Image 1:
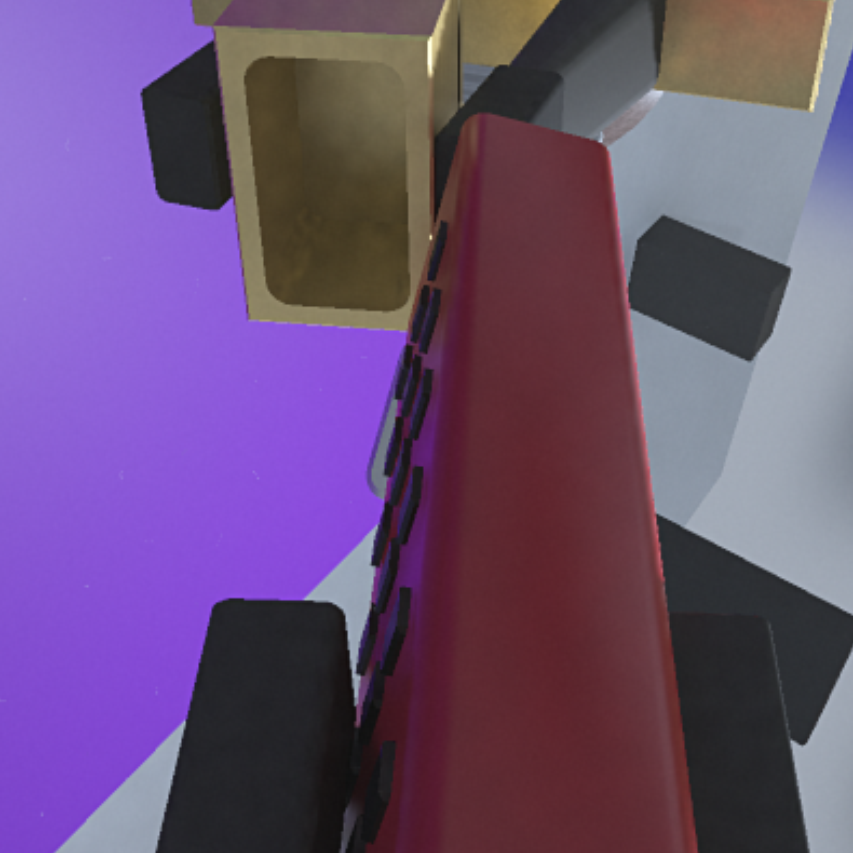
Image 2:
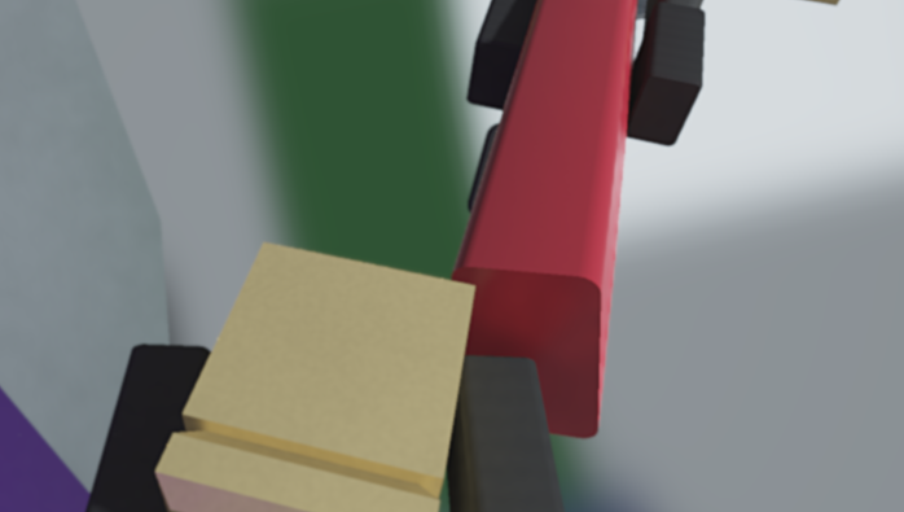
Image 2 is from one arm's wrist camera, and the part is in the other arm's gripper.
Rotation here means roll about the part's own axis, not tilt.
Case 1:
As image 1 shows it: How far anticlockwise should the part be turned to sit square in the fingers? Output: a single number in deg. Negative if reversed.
14
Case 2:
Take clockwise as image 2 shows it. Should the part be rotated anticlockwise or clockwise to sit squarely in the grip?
clockwise
